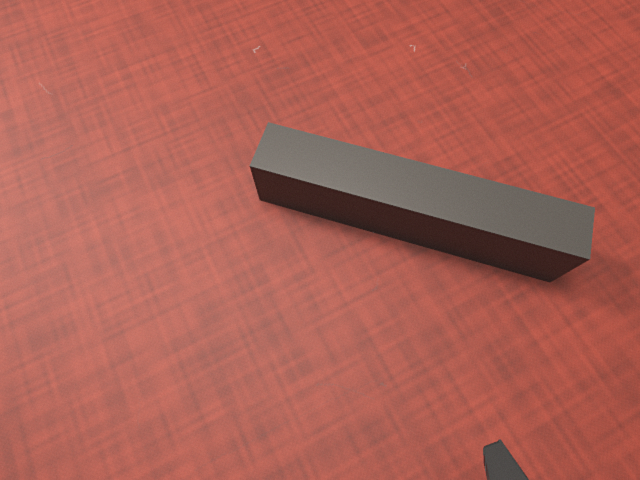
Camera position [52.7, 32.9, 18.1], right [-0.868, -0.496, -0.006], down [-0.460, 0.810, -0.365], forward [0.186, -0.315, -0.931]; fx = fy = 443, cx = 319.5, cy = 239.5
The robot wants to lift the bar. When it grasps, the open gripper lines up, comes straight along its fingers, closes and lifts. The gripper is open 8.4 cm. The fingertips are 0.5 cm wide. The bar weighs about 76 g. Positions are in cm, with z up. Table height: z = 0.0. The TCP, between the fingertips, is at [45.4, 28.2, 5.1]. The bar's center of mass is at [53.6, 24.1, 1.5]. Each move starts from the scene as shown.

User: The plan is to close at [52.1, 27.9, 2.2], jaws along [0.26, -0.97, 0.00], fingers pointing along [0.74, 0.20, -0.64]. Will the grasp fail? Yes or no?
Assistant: Yes

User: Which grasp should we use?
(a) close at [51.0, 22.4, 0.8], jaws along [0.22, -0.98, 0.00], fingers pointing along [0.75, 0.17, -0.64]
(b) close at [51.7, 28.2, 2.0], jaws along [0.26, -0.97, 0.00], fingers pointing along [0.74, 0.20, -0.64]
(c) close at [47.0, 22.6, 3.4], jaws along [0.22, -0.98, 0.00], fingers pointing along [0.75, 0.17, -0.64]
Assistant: (a)

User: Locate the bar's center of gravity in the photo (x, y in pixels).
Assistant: [411, 203]
